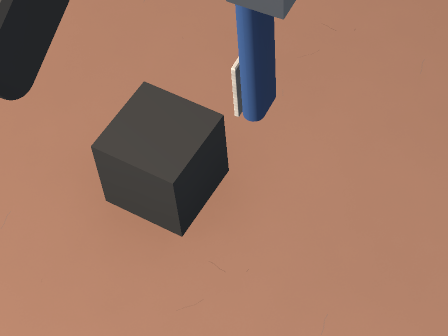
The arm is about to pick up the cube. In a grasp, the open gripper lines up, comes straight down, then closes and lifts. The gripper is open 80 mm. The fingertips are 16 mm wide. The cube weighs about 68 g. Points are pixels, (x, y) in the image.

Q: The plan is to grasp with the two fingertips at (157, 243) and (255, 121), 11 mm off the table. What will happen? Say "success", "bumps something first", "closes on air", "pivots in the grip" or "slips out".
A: success
